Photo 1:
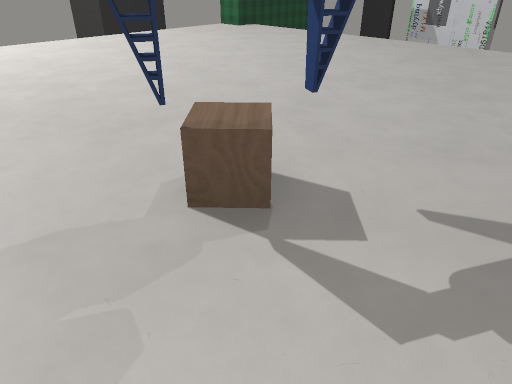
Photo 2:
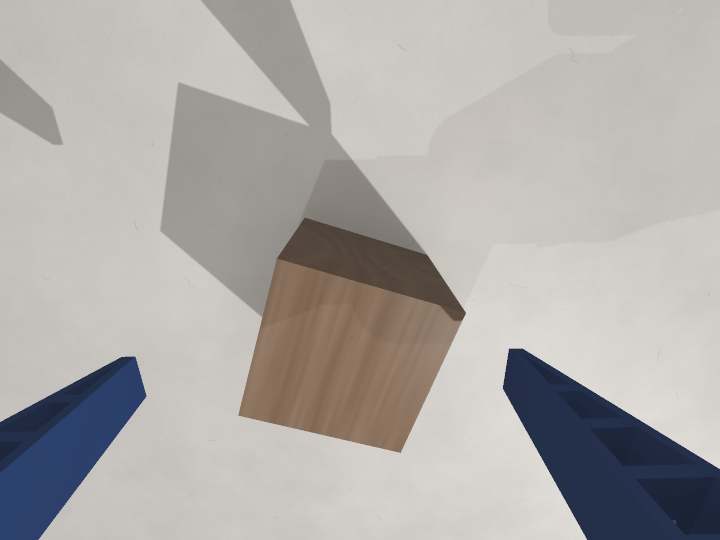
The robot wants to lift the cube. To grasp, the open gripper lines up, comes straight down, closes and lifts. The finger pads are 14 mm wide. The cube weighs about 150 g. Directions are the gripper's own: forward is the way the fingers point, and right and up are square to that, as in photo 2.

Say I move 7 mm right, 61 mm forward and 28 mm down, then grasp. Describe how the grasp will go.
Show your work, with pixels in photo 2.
Open fingertips: (241, 345) and (460, 340)
Their height above the table: 19 mm
Way in: clear.
The fingers overlap it by 45 mm from their tips.
Width at the pads: 69 mm
Once gripped, the pads press on it about 5° from head-on.
Weight: about 150 g
Center of mass: (347, 322), 21 mm horizontally from the middle of where it's gripped
The pads can hold that.
Answer: It's held firmly, and lifts cleanly.
